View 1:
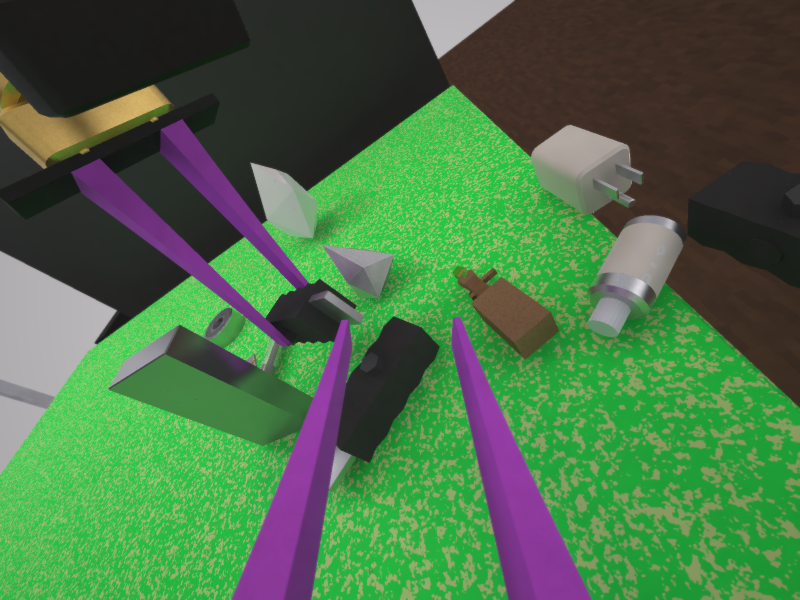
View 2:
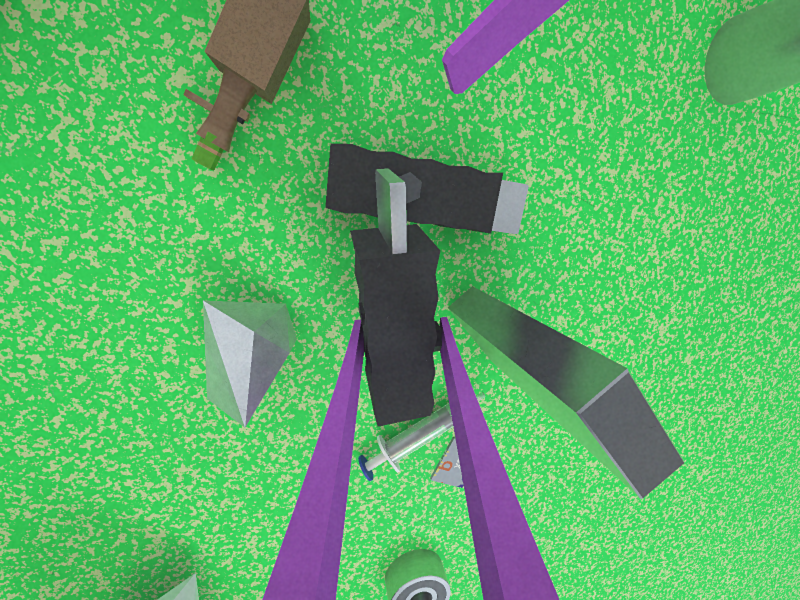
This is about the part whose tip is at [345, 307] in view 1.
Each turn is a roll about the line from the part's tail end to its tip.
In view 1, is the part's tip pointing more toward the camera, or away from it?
toward
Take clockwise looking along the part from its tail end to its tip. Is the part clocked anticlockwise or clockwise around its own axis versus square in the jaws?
clockwise
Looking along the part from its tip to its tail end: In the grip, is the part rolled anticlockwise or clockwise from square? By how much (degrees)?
anticlockwise, 12°
